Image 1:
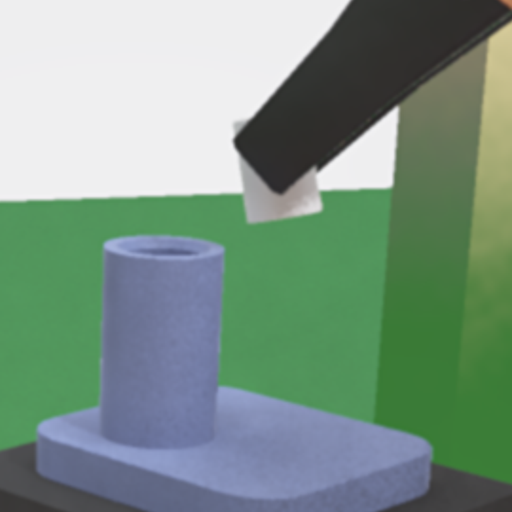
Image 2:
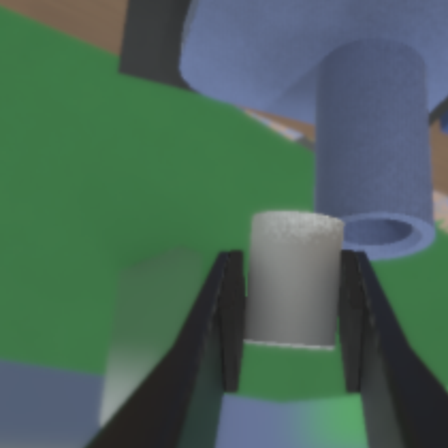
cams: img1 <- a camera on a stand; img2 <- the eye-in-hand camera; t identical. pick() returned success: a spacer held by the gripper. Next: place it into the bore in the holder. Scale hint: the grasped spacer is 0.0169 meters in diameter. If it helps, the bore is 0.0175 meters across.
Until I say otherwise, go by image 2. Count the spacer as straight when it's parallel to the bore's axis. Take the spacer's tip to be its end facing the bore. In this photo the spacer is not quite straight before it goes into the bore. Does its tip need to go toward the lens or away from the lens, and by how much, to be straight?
Away from the lens, 14°
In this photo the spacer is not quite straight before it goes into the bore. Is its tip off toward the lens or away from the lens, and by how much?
Toward the lens, 14°
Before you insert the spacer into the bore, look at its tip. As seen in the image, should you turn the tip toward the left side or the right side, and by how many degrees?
The left side, 4 degrees
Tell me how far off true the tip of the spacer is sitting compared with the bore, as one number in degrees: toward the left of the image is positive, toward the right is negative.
-4°
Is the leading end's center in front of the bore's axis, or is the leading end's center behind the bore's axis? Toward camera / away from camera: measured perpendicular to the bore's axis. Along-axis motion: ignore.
In front
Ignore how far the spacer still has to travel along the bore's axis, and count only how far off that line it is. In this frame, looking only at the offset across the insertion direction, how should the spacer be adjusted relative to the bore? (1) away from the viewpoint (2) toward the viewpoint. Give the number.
1
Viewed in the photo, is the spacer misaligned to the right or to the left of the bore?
Left
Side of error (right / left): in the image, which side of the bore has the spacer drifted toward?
Left
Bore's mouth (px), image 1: (164, 247)
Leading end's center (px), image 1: (284, 216)
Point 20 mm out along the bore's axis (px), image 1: (167, 156)
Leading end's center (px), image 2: (298, 220)
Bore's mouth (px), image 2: (373, 238)
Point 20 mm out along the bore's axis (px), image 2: (375, 325)
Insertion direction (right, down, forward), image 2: [0.02, -0.95, 0.32]
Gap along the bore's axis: 6.4 mm
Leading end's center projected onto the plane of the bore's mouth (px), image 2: (299, 189)
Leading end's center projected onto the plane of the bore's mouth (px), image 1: (283, 244)
